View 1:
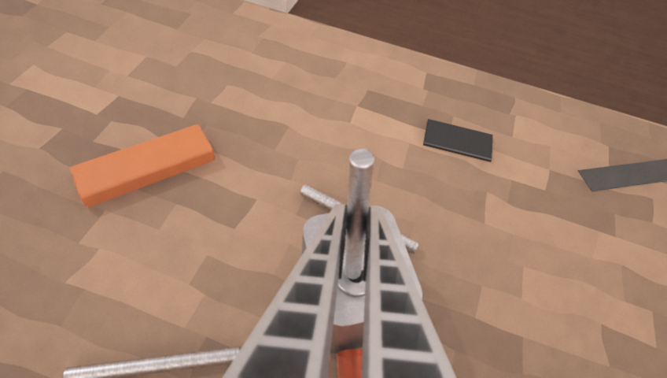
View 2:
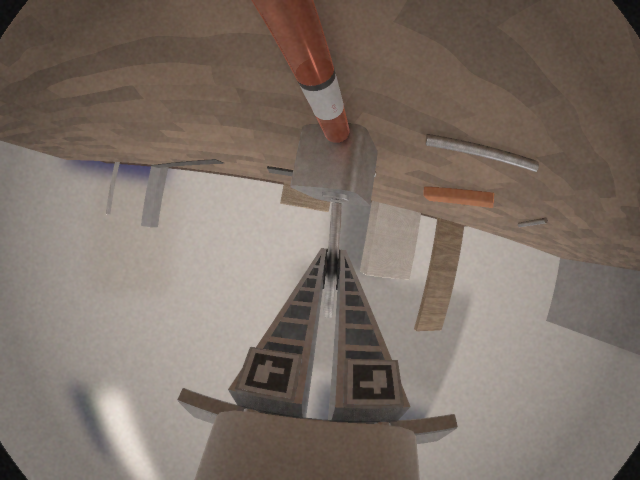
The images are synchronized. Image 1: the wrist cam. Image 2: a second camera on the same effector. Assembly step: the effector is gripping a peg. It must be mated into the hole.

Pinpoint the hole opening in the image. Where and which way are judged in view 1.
(355, 274)
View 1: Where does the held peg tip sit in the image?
(352, 271)
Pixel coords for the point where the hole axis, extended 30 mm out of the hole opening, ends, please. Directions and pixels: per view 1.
(366, 240)
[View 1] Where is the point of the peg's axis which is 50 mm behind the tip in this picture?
(358, 206)
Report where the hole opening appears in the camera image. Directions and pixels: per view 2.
(335, 199)
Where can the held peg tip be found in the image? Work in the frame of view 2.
(337, 203)
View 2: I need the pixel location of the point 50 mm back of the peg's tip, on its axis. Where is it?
(330, 279)
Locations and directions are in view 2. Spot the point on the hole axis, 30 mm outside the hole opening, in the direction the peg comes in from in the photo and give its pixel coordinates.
(327, 245)
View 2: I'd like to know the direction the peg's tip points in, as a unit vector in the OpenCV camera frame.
[0.08, -1.00, -0.03]
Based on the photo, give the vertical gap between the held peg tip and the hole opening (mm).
2.3 mm
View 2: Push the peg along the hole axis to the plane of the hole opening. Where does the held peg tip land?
(337, 199)
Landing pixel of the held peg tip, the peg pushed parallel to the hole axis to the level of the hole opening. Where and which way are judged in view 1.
(352, 273)
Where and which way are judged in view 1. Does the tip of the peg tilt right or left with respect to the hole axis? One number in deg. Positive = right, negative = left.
5.2
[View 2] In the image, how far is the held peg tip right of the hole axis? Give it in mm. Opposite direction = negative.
1.6
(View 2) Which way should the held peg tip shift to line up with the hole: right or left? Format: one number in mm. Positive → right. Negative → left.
-1.6
